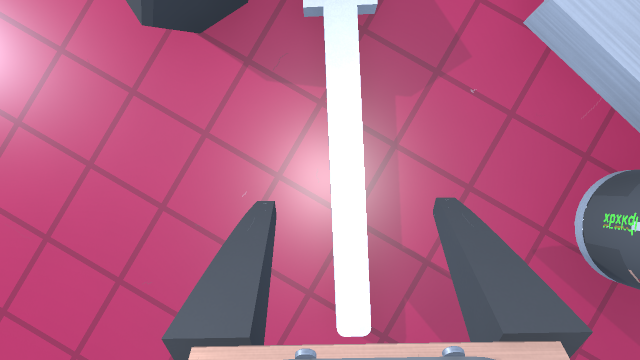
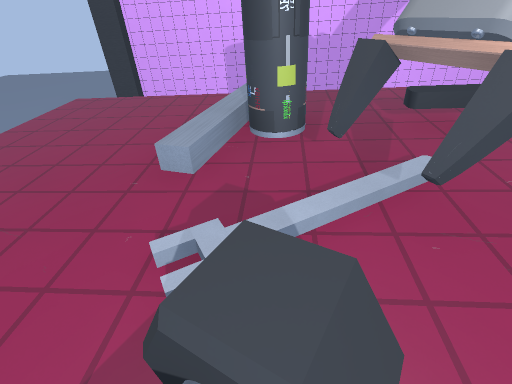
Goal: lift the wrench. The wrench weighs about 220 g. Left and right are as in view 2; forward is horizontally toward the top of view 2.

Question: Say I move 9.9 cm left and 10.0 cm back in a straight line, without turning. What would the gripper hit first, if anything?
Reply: The dumbbell
